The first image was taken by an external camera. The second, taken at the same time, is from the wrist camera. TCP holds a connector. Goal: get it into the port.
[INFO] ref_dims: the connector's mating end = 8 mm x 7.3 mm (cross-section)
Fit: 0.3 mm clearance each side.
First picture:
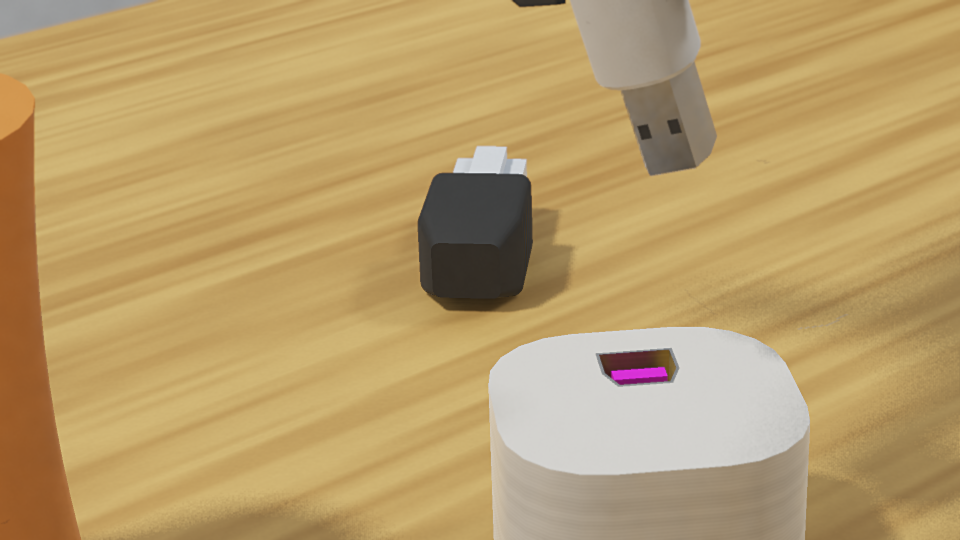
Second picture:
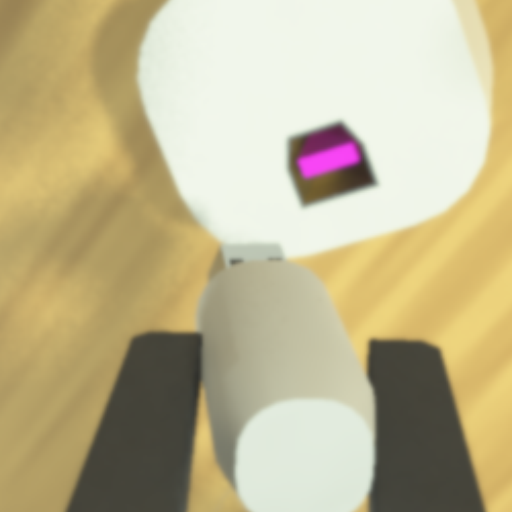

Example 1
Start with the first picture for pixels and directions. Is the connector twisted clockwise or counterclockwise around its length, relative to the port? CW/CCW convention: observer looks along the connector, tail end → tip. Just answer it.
clockwise

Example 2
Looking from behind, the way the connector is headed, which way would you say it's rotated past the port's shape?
Clockwise.
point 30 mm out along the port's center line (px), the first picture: [640, 134]
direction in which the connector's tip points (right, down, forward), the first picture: [0.32, 0.85, 0.43]
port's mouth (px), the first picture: [639, 367]

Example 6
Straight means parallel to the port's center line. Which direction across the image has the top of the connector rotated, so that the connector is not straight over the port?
Left

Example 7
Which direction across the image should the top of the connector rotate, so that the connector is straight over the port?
Right

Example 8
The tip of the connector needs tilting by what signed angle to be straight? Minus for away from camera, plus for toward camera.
+3°

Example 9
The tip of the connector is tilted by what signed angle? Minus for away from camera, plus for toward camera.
-3°
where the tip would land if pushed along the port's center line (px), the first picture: [676, 362]
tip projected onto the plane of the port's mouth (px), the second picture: [290, 180]
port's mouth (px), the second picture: [327, 163]
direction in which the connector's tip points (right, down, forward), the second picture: [-0.04, -0.34, 0.94]
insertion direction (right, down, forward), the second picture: [0.23, -0.42, 0.88]
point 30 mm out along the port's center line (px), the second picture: [286, 275]
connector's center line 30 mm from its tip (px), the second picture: [289, 413]

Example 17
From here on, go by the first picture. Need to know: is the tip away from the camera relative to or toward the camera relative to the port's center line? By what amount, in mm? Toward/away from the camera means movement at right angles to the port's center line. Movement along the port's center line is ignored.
away, 1.5 mm
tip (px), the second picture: [249, 278]
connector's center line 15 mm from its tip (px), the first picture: [642, 41]
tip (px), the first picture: [679, 158]
